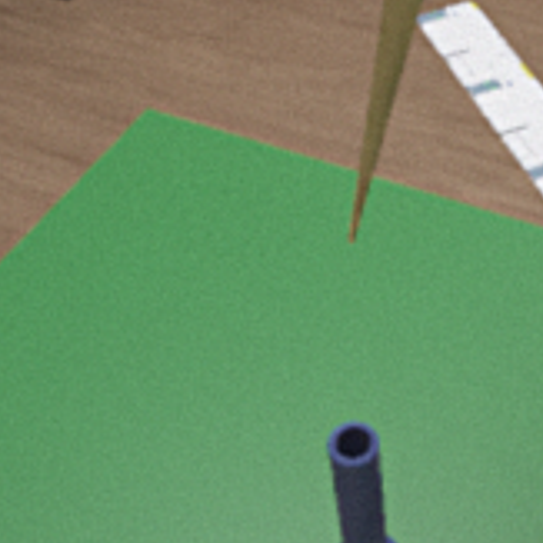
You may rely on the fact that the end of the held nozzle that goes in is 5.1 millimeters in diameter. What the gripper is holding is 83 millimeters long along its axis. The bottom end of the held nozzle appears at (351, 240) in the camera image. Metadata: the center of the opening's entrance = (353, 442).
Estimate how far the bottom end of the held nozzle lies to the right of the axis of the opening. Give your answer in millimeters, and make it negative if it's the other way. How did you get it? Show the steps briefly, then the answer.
Tip at (351, 240), opening at (353, 442)
Gap along the axis ≈ 59.0 mm
Pushed straight in, it lands at (371, 450)
Its miss has a component of 17.2 px right
Scale that way ≈ 5.23 px/mm
Offset = 17.2 / 5.23 = 3.3 mm
Final answer: +3.3
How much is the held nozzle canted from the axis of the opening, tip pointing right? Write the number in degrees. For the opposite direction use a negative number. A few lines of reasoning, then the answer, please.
Tip at (351, 240)
30 mm back along its center line: (385, 82)
If it were straight, that would be at (336, 84)
The difference has a component of 49.2 px right
At about 7.61 px/mm, that's 49.2 / 7.61 = 6.5 mm
Its back end leans asin(6.5 / 30) = 13° that way, so its tip points left
Final answer: -13
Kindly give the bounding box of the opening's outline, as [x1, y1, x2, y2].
[334, 426, 372, 459]
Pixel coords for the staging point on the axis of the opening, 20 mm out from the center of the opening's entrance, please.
(346, 382)
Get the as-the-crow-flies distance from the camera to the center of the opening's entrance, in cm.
20.9 cm
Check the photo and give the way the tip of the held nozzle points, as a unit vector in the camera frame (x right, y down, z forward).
[-0.21, 0.71, 0.68]
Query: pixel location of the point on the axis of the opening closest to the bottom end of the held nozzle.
(328, 232)
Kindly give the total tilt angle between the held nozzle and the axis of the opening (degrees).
12 degrees
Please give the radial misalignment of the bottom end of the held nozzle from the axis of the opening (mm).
3.9 mm
